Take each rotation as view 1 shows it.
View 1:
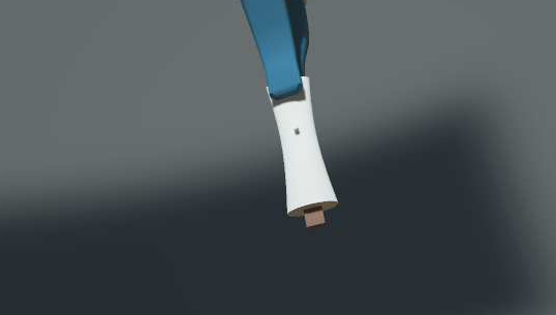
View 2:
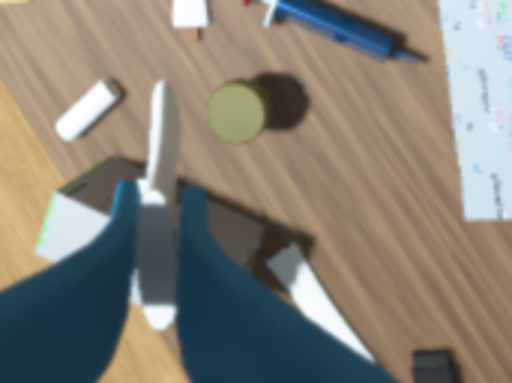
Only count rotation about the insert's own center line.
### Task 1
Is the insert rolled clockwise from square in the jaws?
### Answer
Yes
